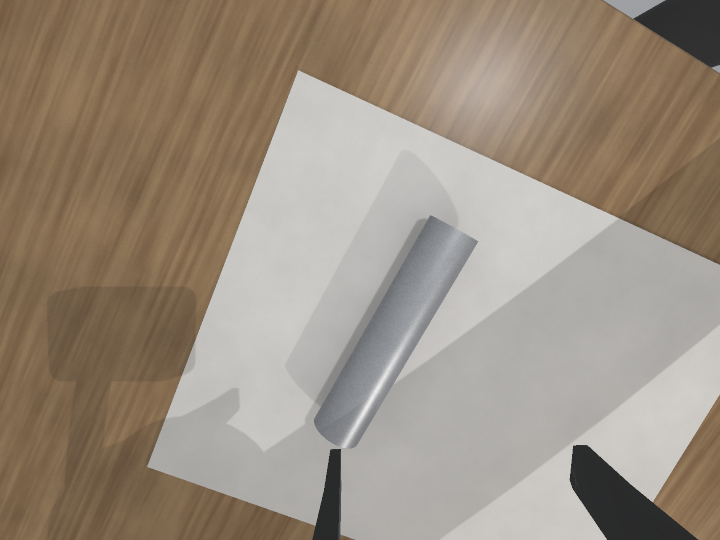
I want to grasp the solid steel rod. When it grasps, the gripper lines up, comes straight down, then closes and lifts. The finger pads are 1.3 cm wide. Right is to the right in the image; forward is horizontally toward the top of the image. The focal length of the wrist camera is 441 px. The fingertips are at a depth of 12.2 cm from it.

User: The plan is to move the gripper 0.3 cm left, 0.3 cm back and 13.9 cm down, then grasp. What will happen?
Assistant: It slips out of the fingers as they lift.
